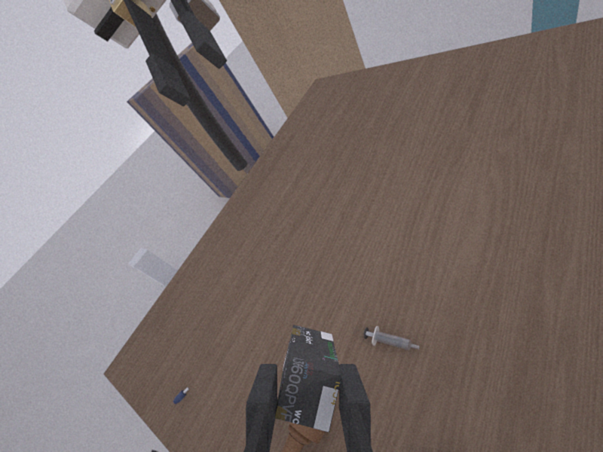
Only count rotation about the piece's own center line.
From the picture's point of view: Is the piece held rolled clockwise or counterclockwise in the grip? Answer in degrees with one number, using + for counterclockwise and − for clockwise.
-13.8
